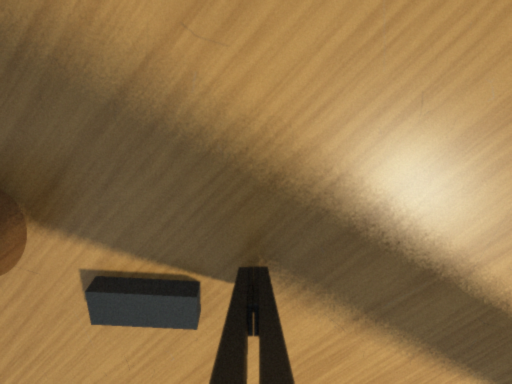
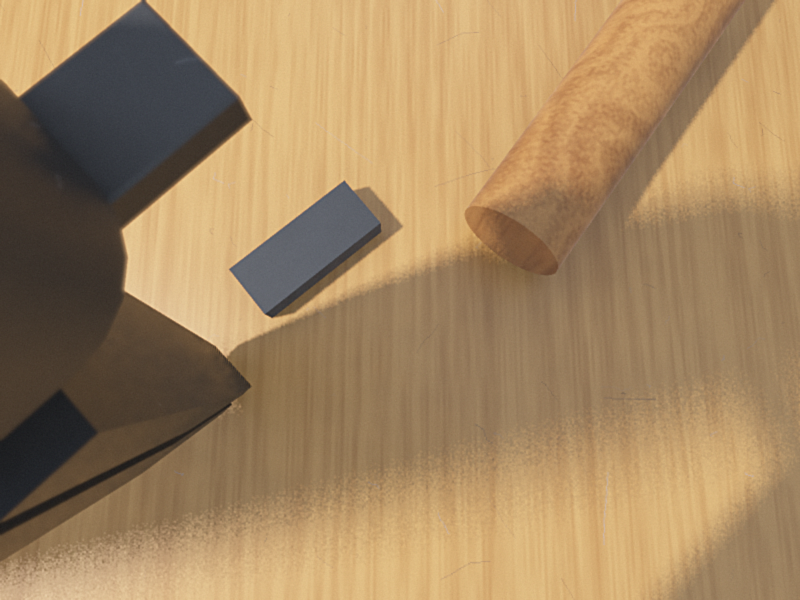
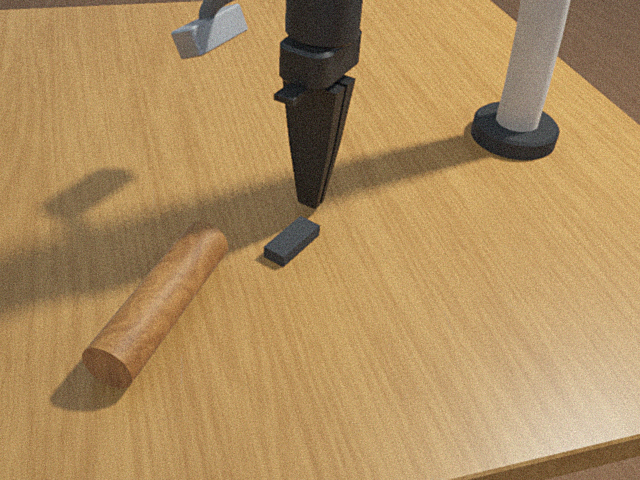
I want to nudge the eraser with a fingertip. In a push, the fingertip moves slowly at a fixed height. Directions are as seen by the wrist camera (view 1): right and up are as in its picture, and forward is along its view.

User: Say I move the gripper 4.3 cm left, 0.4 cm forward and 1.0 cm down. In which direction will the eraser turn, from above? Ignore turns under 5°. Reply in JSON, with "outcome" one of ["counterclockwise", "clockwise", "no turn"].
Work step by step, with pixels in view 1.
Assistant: The push goes from [253, 280] to [166, 298].
In view 1, it goes mostly left.
The center of mass is at [146, 302].
The push's line passes through the center of mass.
Pushing left, through the center of mass, slides it with almost no turn.
Answer: {"outcome": "no turn"}
